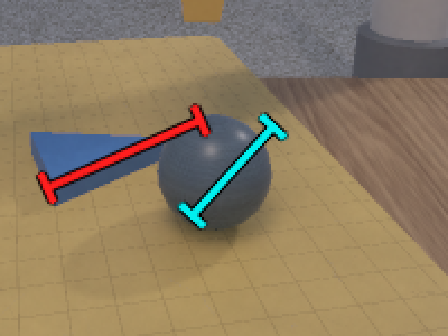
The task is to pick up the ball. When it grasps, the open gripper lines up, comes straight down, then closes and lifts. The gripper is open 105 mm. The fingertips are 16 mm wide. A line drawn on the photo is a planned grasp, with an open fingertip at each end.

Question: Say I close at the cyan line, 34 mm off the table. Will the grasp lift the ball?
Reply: Yes.
